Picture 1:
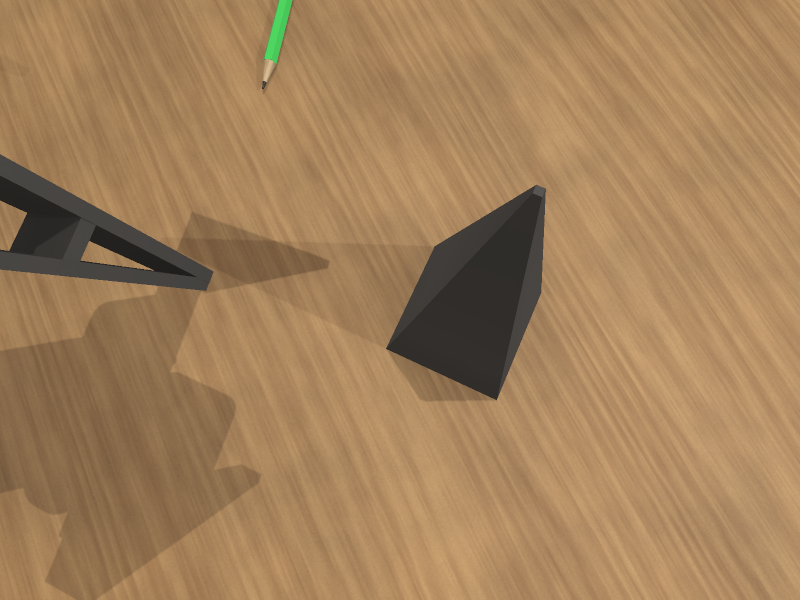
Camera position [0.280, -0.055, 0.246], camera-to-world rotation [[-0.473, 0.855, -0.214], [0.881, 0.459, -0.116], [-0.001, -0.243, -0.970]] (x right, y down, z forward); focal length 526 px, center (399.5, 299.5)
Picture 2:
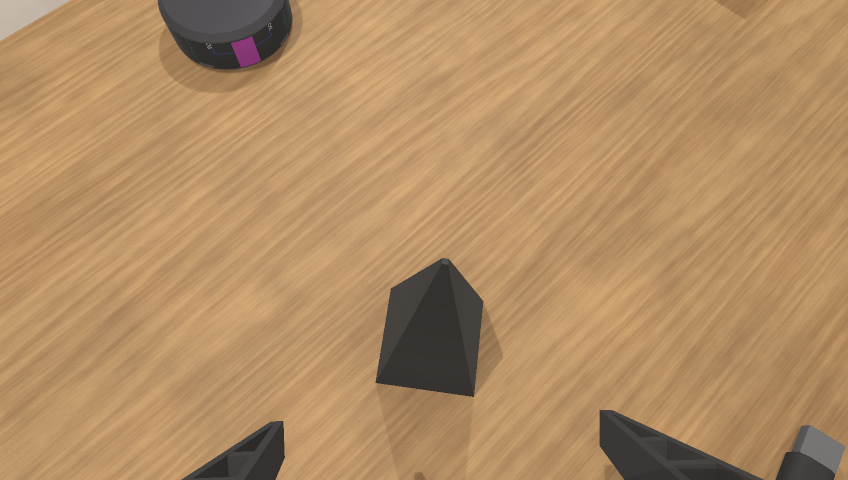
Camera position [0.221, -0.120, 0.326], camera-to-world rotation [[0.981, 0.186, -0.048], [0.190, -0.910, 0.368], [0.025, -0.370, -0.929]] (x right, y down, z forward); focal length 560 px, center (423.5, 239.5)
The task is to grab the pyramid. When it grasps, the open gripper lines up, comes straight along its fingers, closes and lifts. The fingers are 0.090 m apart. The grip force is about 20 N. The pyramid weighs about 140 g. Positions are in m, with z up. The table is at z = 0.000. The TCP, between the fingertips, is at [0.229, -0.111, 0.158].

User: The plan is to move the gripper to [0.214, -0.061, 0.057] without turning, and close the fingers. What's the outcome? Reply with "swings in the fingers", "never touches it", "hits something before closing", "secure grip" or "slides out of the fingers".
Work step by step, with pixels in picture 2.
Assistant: Open fingertips: [326, 334] and [511, 328]
Their height above the table: 0.057 m
Way in: clear.
The fingers overlap it by 0.027 m from their tips.
Width at the pads: 0.036 m
Once gripped, the pads press on it about 15° from head-on.
Weight: about 140 g
Center of mass: [433, 326]
The pads can hold that.
Answer: secure grip

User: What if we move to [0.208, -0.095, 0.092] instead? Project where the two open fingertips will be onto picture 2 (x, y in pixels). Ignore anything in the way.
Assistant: [279, 395] and [501, 388]

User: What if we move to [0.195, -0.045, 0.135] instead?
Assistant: [259, 234] and [503, 229]

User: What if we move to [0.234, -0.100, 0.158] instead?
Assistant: [313, 403] and [620, 392]

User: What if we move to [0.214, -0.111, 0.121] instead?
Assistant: [265, 434] and [524, 425]

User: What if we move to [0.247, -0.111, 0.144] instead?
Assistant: [352, 453] and [645, 442]
